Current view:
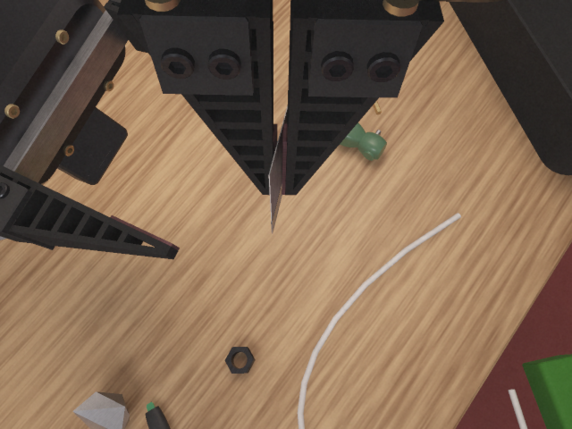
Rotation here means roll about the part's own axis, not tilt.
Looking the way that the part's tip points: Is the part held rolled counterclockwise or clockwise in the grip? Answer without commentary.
Clockwise

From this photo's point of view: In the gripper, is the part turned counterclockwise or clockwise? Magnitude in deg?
12° clockwise

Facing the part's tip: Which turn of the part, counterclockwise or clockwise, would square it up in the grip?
Clockwise
